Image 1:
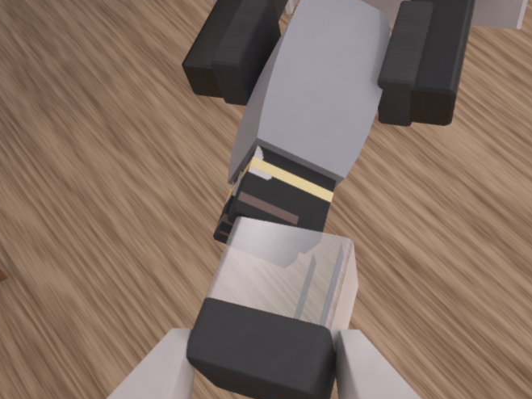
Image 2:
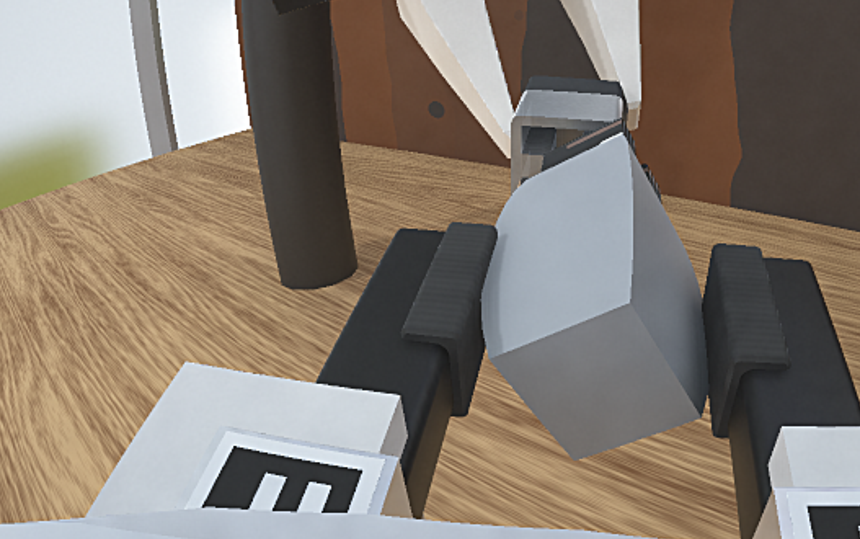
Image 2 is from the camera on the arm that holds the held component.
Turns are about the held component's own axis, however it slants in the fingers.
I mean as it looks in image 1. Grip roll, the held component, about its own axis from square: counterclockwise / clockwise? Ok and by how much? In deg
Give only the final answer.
31 degrees clockwise

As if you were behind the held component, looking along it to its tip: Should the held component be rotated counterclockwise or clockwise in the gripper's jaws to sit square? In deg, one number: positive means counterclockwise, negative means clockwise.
-31

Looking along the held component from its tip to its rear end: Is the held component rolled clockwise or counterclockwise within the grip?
clockwise
